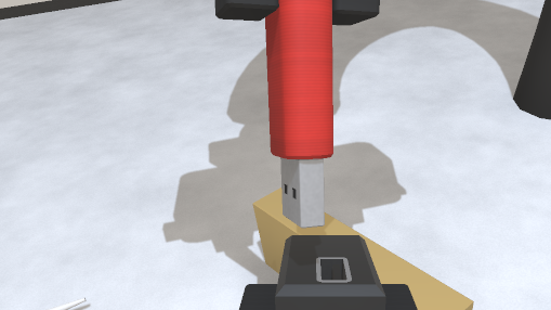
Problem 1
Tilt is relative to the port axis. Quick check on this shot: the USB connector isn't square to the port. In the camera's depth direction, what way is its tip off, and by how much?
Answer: Toward the camera, 2°
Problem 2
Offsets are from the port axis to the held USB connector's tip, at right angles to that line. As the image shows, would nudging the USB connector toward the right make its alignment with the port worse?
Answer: No
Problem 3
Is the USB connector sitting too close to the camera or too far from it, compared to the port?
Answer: Too close
